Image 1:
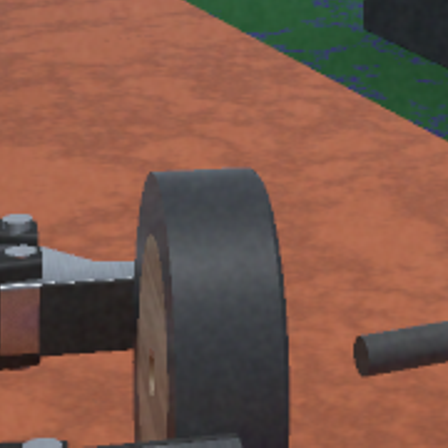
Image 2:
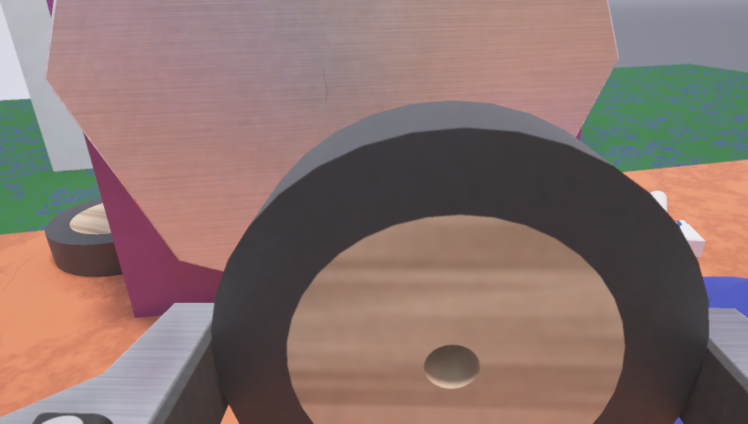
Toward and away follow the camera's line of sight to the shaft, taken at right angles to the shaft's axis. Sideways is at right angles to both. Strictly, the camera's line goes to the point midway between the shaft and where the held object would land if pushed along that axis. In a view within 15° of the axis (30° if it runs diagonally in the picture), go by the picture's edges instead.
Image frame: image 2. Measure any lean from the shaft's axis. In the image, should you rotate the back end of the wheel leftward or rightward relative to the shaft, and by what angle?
Rightward, 9°
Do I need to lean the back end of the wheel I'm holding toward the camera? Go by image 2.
No.
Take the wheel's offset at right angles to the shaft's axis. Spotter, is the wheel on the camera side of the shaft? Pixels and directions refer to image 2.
Yes
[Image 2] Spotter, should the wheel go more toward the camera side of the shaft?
No
